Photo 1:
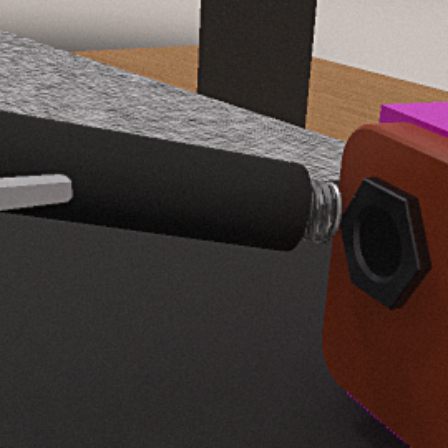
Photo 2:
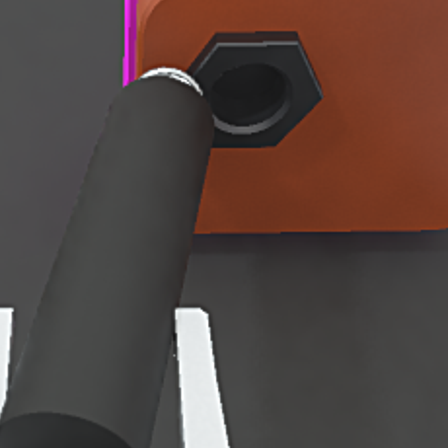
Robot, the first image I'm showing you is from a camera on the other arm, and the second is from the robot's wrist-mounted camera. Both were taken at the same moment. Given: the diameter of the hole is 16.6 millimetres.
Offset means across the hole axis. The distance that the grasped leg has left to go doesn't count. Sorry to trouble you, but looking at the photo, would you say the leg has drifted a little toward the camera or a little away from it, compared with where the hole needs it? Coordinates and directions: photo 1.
away
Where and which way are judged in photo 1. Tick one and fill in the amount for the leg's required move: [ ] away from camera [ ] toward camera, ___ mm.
Toward camera, 15.0 mm
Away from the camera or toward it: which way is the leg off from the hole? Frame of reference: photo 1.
away
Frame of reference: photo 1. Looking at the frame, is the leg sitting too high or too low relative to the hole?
Too high
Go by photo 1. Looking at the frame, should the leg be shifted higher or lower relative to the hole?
Lower
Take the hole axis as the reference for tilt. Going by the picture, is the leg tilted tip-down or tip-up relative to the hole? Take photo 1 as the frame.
tip-down
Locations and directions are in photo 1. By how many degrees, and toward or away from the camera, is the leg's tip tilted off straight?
6 degrees, toward the camera.
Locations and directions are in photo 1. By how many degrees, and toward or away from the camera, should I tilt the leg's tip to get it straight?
6 degrees, away from the camera.
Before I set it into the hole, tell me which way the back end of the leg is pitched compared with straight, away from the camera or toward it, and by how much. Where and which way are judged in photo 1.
Away from the camera by 6°
